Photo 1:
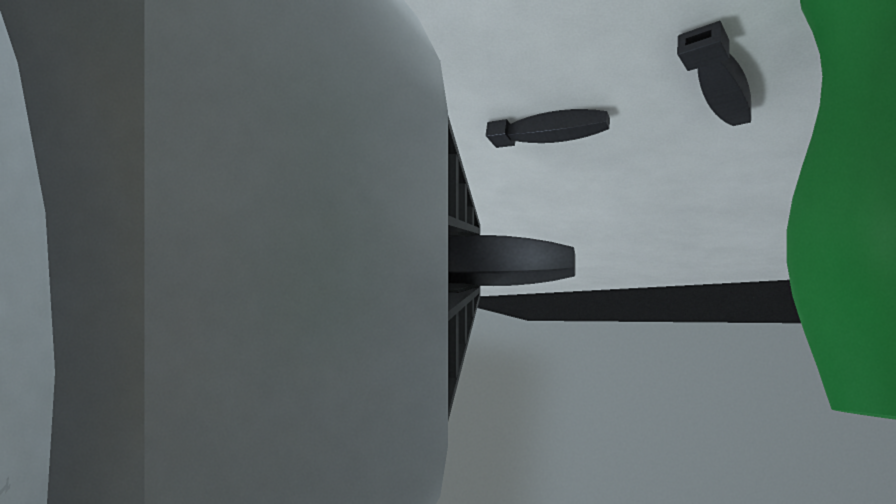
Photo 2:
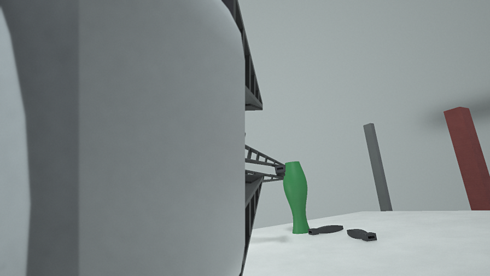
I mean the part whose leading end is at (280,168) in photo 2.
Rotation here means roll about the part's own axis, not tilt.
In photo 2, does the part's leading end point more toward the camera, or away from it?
toward
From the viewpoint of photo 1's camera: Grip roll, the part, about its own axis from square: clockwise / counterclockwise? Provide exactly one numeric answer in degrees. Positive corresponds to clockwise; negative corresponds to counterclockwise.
19
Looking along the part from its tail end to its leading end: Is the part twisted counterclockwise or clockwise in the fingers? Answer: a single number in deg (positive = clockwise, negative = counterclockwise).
19
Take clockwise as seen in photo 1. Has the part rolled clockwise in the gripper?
yes
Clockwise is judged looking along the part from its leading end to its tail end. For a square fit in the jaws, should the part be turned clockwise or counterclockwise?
clockwise
